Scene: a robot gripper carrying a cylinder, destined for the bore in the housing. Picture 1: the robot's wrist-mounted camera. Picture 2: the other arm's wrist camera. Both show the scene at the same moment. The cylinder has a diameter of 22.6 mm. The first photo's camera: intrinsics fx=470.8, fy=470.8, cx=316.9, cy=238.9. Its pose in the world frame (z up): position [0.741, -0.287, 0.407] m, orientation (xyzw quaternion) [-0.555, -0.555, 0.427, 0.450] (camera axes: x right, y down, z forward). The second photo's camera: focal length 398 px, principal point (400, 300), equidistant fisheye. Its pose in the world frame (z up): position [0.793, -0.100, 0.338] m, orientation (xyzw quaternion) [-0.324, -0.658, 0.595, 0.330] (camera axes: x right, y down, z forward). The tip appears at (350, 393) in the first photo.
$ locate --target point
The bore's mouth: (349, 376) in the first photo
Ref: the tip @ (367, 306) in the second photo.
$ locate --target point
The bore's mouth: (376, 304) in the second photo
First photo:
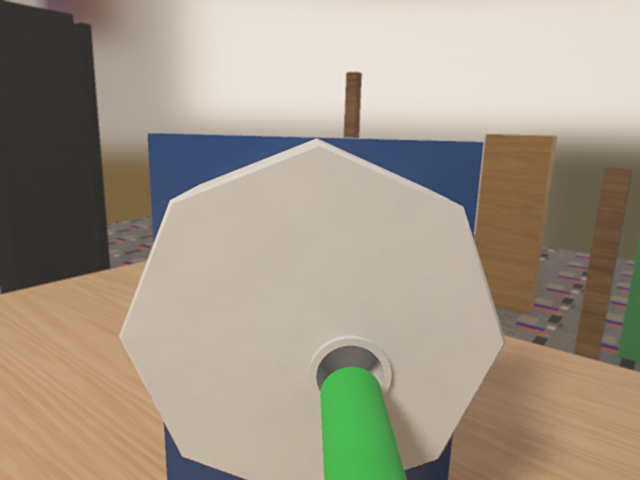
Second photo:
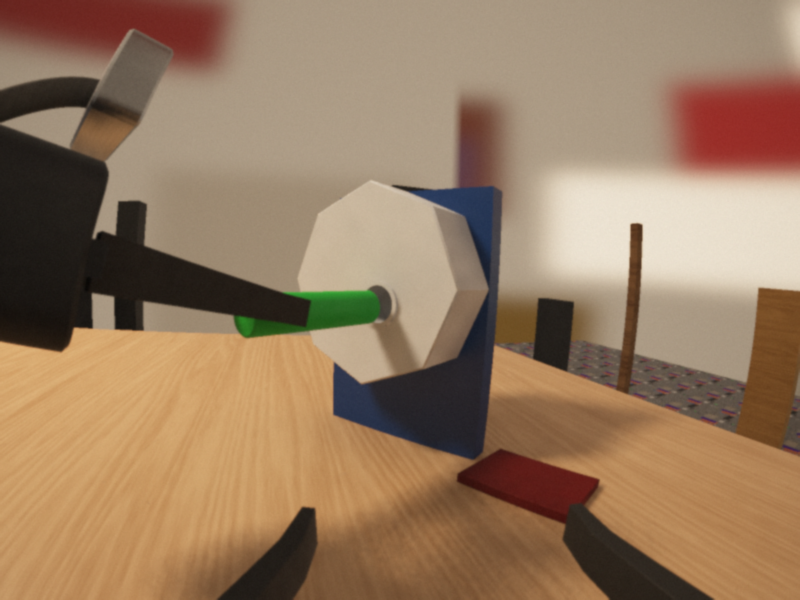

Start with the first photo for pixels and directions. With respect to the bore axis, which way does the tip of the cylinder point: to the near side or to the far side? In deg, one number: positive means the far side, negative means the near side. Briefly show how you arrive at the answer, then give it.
If it were straight, the cylinder would be seen about 32° from end-on
It's seen about 32° from end-on
Its tail end leans 32 - 32 = 0°
Answer: 0
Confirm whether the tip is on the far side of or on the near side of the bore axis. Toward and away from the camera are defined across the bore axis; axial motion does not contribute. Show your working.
The first photo: tip at (350, 393), bore at (349, 376)
The second photo: tip at (367, 306), bore at (376, 304)
Let g be the gap along the axis, d the offset away from the first photo's camera, and s the offset to the right in the first photo
s ≈ -0.7 mm
In the first photo it looks 5.8 mm out along the axis: 0.5 g + 0.87 d = 5.8
In the second photo it looks 6.1 mm out along the axis: 0.62 g - 0.04 d - 0.78 s = 6.1
Solving: g = 9.1 mm, d = 1.5 mm
Answer: far side
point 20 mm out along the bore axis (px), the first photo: (355, 406)
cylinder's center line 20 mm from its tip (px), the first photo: (356, 426)
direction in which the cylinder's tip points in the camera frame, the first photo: [-0.02, -0.23, 0.97]
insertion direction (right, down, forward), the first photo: [-0.02, -0.23, 0.97]
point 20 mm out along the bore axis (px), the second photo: (357, 305)
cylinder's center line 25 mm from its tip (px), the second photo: (342, 308)
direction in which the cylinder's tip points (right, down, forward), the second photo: [0.57, -0.03, 0.82]
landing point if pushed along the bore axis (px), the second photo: (376, 306)
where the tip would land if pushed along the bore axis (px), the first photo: (348, 380)
